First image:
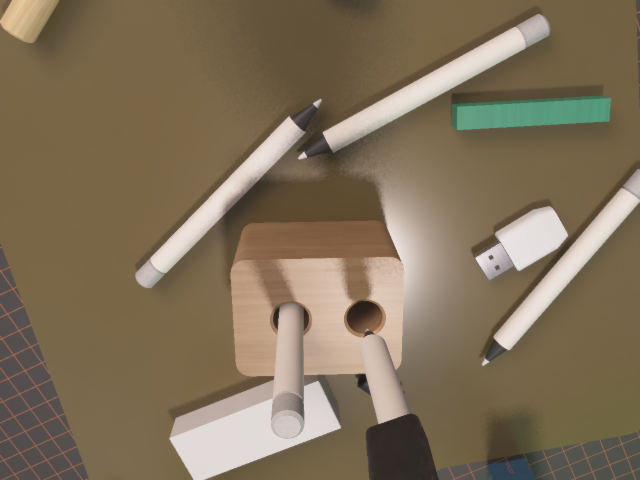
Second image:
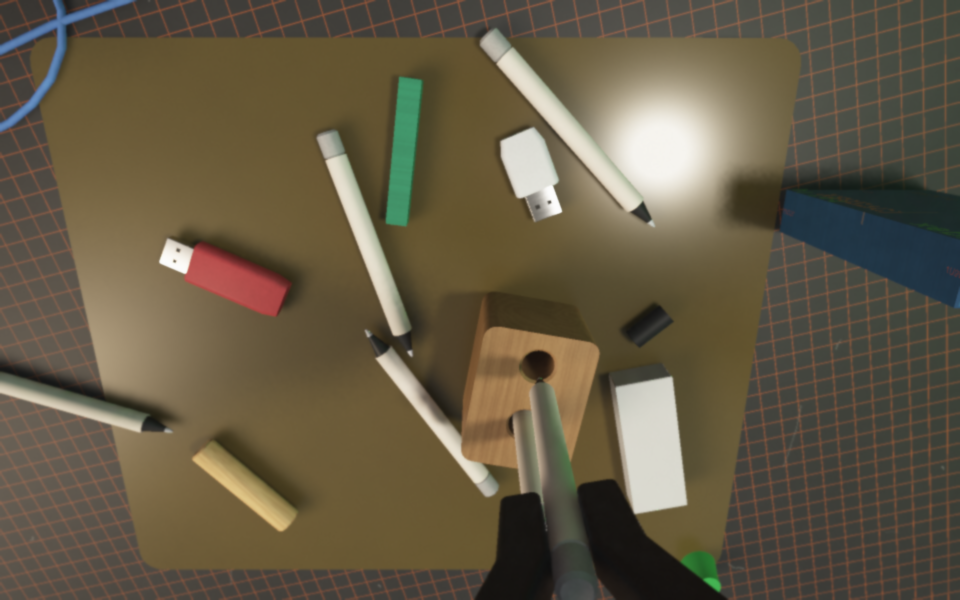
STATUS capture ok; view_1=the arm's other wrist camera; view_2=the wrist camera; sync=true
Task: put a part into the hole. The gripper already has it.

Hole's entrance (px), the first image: (364, 318)
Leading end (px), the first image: (367, 329)
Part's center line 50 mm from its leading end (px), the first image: (392, 410)
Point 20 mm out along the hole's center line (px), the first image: (370, 345)
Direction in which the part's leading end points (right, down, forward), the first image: [-0.06, -0.28, 0.96]
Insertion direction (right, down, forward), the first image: [-0.03, -0.32, 0.95]
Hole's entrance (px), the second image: (538, 366)
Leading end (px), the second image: (539, 378)
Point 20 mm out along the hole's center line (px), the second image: (544, 391)
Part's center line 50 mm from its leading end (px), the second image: (552, 451)
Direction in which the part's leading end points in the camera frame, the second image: [0.03, -0.28, 0.96]
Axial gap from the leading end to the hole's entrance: 10 mm
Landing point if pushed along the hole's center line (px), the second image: (536, 366)
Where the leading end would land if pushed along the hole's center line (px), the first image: (364, 317)
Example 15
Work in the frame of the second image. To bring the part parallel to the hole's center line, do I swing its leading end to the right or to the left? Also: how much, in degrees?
Left, 1°
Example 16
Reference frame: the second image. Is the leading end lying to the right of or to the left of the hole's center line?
Left
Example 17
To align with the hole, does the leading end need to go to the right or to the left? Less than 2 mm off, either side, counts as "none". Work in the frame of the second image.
none
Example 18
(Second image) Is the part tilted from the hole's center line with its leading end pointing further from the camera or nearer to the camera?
Further
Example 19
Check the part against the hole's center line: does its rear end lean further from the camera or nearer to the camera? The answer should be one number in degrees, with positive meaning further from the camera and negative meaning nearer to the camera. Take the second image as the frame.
-2
